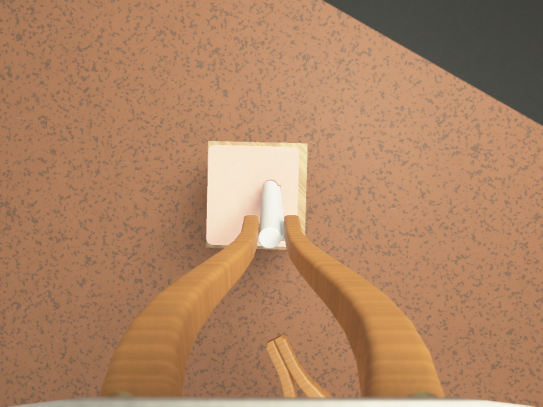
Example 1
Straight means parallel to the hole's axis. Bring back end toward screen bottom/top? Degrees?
Toward screen top, 17.2°
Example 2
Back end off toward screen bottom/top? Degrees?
Toward screen bottom, 17.2°
